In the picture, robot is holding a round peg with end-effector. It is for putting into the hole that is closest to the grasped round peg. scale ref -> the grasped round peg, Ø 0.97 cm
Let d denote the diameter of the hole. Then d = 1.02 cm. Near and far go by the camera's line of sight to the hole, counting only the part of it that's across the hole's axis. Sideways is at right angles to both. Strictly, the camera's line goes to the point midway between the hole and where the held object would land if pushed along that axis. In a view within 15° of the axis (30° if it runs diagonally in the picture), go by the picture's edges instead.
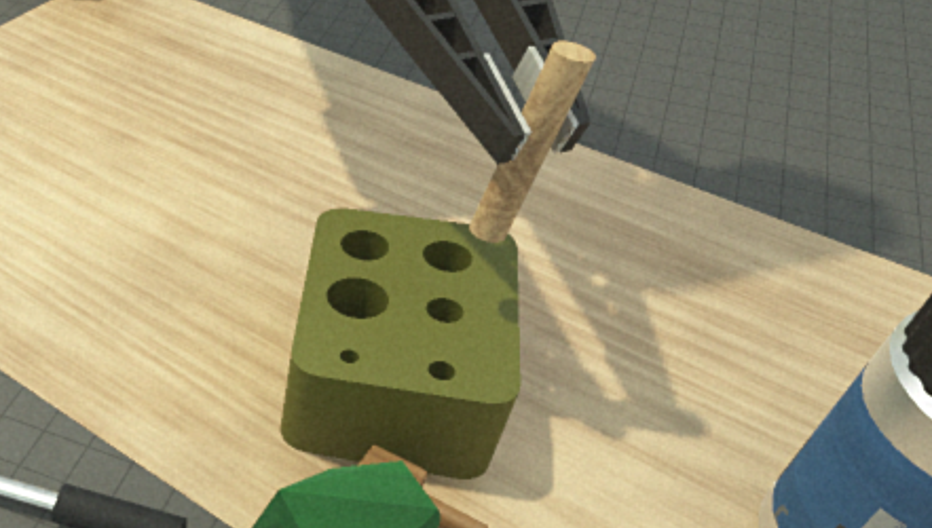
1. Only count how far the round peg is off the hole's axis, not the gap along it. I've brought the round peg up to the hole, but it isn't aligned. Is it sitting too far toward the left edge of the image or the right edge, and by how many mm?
The right edge, 4.5 mm
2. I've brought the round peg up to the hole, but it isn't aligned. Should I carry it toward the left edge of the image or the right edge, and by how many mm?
The left edge, 4.5 mm
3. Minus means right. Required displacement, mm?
4.5 mm
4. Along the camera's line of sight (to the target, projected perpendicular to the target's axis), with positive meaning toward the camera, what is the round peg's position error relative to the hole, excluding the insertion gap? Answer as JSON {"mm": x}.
{"mm": -6.2}
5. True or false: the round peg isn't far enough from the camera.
False
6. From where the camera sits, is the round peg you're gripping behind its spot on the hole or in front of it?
Behind
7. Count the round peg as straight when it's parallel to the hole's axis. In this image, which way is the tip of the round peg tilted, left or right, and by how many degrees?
Left, 7 degrees
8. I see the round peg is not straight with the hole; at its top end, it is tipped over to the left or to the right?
It is tipped to the right.
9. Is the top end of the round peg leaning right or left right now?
Right
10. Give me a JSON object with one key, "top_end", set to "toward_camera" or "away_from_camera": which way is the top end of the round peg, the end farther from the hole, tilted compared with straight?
{"top_end": "away_from_camera"}
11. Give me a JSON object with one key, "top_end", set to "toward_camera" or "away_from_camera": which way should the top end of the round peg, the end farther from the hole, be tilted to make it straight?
{"top_end": "toward_camera"}
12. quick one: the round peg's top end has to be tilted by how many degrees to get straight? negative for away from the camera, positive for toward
+6°
